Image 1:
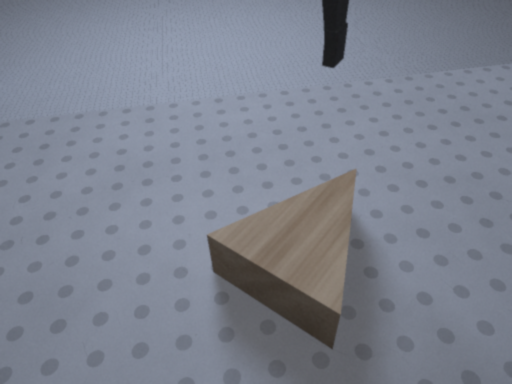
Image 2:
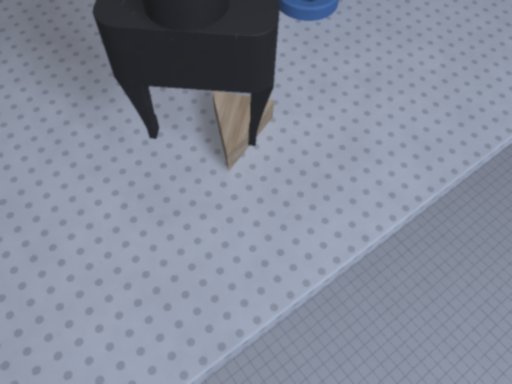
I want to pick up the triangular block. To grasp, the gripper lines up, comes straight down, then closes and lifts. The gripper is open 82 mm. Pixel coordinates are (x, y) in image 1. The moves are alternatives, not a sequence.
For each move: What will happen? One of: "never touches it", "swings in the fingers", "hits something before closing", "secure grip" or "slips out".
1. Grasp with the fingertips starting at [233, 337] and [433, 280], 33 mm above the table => never touches it
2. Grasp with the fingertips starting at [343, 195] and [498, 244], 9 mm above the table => hits something before closing
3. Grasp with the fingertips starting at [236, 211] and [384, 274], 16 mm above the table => secure grip
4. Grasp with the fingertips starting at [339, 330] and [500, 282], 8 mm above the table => hits something before closing
